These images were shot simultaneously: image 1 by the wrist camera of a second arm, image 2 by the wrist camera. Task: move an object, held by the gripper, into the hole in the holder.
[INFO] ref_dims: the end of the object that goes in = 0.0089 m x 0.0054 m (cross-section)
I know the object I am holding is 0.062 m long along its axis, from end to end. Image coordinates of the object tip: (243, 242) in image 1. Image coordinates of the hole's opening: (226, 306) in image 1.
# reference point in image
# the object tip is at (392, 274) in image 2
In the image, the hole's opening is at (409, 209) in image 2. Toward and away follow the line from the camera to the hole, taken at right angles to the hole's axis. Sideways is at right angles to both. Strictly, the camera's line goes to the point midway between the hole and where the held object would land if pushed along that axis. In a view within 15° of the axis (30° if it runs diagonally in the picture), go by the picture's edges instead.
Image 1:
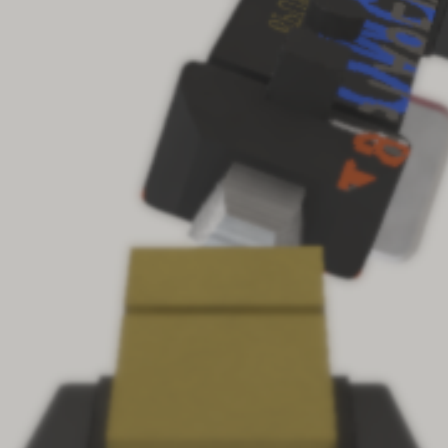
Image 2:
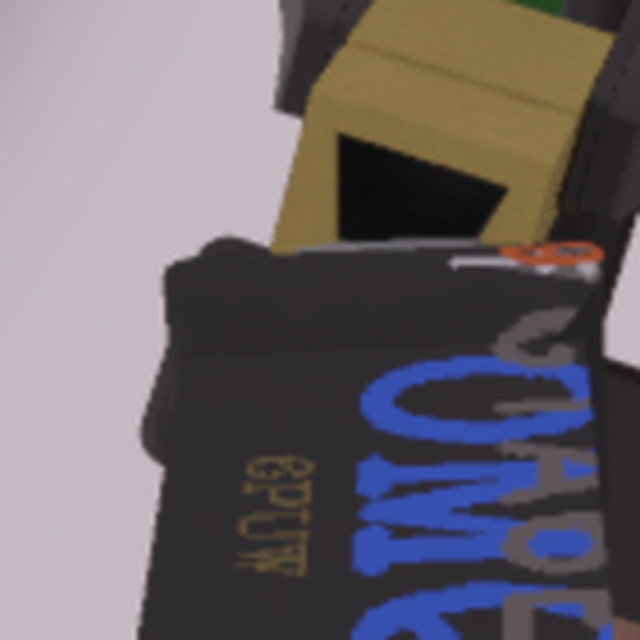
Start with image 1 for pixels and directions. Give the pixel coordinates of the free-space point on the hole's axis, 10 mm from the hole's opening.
(227, 237)
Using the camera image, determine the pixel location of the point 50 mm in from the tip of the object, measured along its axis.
(341, 10)
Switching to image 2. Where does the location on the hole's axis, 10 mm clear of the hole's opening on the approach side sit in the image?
(369, 279)
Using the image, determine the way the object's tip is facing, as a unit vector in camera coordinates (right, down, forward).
[0.01, -0.42, 0.91]
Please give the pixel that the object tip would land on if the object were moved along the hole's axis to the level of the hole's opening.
(437, 192)
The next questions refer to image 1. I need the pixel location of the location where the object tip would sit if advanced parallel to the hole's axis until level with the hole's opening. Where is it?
(242, 323)
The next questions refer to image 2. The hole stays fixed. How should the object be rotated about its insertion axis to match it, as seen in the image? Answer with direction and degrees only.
clockwise 17 degrees
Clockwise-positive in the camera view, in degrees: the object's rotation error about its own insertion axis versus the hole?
-17°
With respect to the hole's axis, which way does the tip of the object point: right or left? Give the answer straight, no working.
Left
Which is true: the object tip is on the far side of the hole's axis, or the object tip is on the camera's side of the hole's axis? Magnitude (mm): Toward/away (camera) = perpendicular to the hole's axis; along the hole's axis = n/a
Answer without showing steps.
Camera's side, 2 mm
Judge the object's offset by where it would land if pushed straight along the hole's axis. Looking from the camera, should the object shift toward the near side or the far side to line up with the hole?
Far side
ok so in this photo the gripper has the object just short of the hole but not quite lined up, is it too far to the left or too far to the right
too far to the right
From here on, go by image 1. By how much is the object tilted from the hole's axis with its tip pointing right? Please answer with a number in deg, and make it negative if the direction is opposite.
-11
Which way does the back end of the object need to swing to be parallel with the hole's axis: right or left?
Left
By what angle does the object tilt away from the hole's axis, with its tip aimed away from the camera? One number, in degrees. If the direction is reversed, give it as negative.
0
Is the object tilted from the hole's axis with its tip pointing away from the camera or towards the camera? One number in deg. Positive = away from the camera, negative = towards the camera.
0
